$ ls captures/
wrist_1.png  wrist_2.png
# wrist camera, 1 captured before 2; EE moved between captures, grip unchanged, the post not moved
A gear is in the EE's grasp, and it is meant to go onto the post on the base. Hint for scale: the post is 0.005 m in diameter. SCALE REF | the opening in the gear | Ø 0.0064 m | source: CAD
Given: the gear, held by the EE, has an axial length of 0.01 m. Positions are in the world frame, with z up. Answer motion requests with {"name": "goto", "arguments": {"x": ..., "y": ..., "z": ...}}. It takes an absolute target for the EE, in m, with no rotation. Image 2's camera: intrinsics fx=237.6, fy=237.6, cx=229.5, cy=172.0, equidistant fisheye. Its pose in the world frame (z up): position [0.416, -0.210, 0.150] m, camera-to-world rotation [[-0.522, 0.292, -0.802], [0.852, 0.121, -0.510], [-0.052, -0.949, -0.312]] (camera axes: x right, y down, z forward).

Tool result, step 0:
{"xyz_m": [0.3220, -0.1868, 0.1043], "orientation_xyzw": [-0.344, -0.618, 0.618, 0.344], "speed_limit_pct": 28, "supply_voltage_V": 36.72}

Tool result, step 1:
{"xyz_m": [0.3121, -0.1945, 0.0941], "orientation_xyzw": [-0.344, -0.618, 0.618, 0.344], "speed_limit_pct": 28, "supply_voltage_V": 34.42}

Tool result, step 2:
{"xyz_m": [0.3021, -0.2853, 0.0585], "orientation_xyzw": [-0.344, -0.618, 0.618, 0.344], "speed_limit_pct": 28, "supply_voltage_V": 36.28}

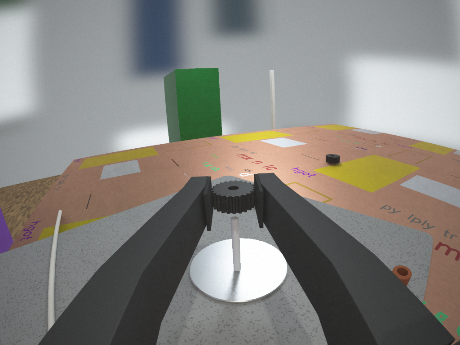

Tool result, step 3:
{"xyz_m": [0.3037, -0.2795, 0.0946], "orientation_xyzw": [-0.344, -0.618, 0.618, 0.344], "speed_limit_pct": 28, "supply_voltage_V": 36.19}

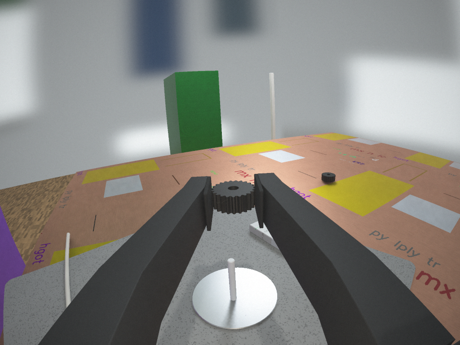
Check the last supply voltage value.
36.19 V

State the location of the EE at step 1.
[0.3121, -0.1945, 0.0941]

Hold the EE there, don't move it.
{"name": "goto", "arguments": {"x": 0.3037, "y": -0.2795, "z": 0.0946}}
